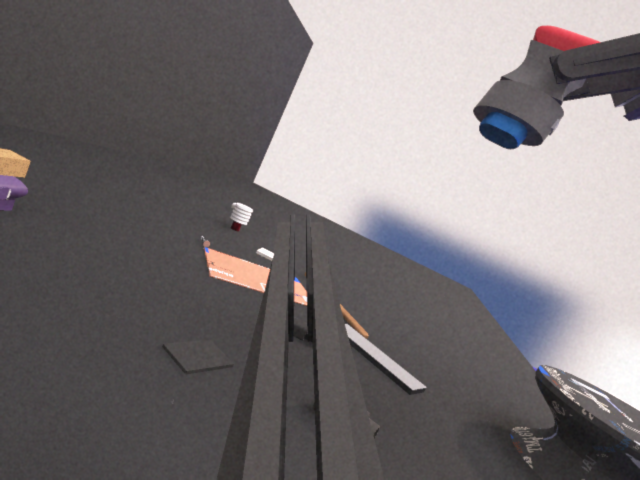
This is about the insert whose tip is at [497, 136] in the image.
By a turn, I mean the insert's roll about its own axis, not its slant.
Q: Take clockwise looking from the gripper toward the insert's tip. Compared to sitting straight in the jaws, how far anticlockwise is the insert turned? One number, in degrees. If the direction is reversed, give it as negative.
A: -23

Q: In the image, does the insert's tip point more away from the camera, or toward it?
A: toward

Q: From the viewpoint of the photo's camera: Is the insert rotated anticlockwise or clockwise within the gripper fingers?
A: anticlockwise

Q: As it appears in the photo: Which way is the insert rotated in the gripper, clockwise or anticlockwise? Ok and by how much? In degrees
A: 23° anticlockwise

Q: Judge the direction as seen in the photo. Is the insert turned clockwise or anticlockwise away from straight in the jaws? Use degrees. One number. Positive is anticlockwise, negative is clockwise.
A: 23
